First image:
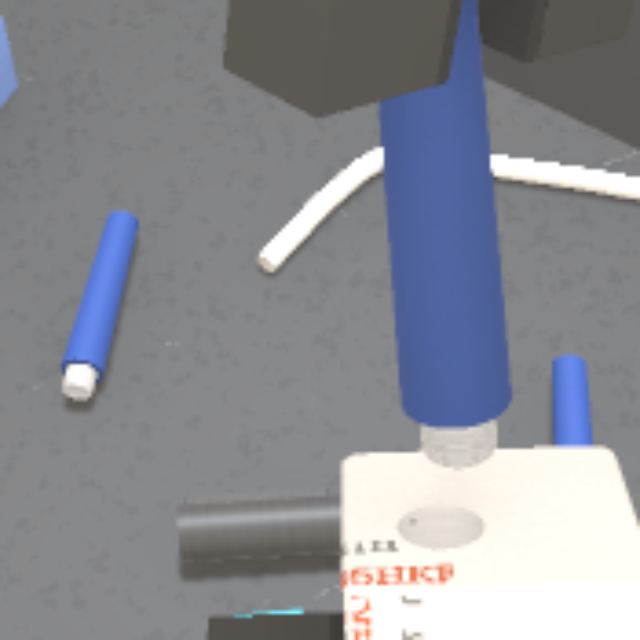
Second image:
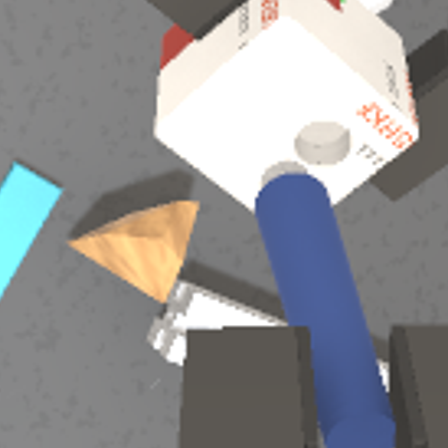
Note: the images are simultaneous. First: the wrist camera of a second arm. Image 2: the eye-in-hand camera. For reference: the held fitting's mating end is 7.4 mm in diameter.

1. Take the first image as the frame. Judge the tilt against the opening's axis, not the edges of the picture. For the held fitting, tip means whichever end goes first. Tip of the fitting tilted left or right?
Right

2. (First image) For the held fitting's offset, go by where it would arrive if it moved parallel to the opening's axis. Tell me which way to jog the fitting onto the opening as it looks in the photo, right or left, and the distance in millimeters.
Left, 1.9 millimeters

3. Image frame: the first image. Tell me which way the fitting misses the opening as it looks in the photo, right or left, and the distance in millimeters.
Right, 1.9 millimeters

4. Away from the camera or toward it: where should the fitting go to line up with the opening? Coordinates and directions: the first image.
Toward it

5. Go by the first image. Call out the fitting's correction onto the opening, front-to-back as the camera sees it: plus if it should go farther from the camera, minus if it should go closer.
-6.0 mm

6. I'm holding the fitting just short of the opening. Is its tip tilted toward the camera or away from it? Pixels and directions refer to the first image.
Away from the camera.

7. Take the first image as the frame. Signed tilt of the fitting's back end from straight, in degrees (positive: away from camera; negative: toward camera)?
-8°

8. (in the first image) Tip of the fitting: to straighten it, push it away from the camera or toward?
Toward
